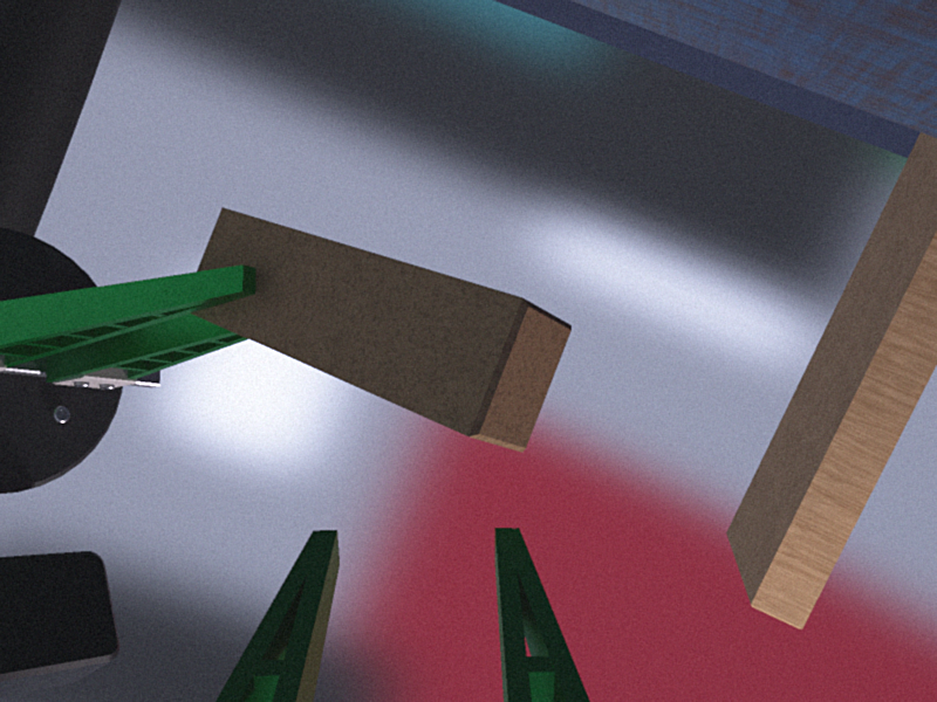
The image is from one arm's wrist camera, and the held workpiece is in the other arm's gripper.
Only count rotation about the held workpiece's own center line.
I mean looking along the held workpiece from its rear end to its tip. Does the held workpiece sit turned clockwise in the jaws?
no
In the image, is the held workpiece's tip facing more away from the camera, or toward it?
toward
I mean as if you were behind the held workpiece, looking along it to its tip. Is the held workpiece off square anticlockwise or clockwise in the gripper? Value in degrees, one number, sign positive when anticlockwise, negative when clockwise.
+7
